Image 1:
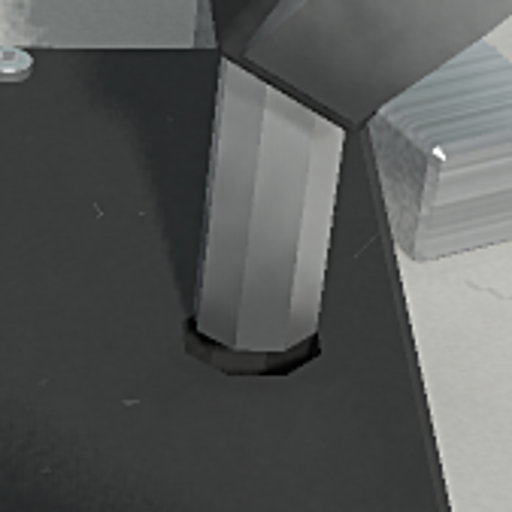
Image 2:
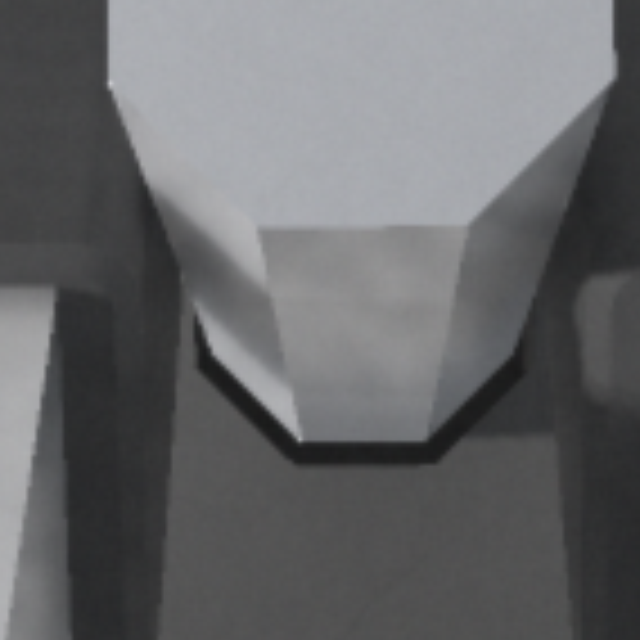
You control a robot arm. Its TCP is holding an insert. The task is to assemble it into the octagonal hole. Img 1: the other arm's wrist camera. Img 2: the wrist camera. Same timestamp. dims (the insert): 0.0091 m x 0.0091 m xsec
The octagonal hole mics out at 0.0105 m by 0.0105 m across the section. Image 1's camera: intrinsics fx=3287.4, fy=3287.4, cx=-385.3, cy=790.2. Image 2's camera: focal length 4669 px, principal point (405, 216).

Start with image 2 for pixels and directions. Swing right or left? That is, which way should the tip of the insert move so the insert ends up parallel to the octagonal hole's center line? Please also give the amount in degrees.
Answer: 0°
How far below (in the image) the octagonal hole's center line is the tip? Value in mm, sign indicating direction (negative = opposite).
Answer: 0.1
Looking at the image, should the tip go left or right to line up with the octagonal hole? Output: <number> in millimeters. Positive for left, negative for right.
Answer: -0.1
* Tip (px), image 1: (254, 317)
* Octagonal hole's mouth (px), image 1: (250, 338)
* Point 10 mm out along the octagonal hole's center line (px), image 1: (264, 228)
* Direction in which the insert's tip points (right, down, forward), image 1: [0.02, 0.75, 0.66]
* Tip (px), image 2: (362, 292)
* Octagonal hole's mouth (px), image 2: (364, 296)
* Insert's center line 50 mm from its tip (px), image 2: (361, 48)
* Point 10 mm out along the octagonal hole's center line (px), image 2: (364, 262)
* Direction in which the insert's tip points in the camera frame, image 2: [-0.01, 0.11, 0.99]
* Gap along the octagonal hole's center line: 1.9 mm
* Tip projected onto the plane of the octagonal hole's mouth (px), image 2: (362, 298)
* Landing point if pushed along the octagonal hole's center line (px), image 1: (252, 338)
